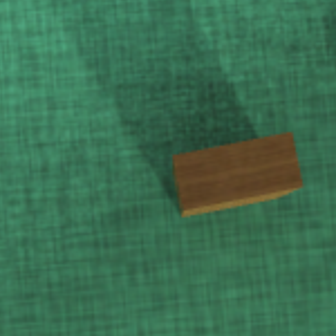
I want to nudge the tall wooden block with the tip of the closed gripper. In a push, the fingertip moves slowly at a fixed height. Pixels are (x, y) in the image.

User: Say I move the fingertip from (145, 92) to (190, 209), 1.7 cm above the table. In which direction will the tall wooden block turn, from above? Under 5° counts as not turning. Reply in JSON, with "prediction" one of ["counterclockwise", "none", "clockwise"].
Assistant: {"prediction": "counterclockwise"}
